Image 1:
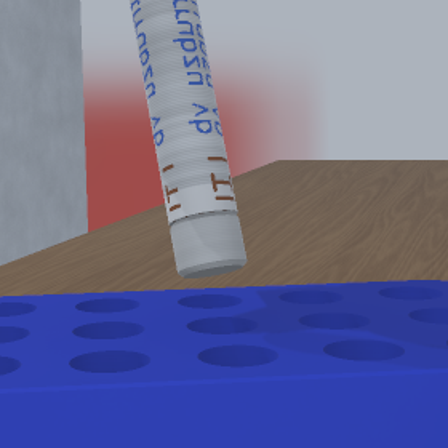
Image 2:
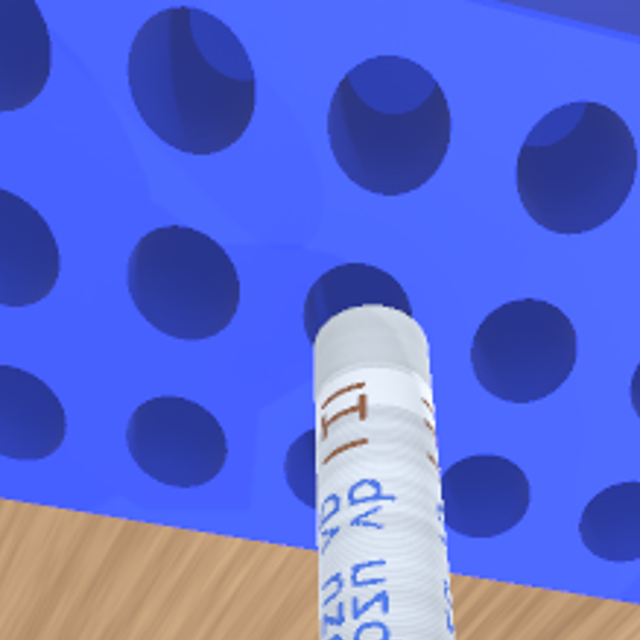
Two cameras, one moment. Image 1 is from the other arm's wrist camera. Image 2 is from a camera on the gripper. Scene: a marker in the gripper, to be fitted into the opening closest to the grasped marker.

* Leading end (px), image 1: x=213, y=271
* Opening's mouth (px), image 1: x=222, y=325
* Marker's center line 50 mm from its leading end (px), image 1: x=170, y=40
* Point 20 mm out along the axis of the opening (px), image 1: x=220, y=227
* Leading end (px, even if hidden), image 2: x=370, y=346
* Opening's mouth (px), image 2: x=357, y=319
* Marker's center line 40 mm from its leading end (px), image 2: x=386, y=619
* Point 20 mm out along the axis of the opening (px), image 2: x=351, y=385
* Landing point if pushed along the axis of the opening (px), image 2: x=373, y=311
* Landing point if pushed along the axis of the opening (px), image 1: x=214, y=327
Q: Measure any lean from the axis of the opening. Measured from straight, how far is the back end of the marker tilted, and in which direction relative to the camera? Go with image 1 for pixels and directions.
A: 19°, away from the camera
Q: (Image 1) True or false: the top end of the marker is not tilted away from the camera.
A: False
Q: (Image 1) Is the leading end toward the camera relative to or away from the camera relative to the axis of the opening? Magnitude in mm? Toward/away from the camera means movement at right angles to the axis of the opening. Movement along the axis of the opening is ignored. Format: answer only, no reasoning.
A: Toward, 1.7 mm
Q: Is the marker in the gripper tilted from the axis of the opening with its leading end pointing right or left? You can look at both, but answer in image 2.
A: Left
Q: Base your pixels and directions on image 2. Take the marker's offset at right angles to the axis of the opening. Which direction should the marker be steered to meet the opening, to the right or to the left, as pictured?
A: It should be steered to the left.
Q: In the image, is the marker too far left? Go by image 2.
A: No
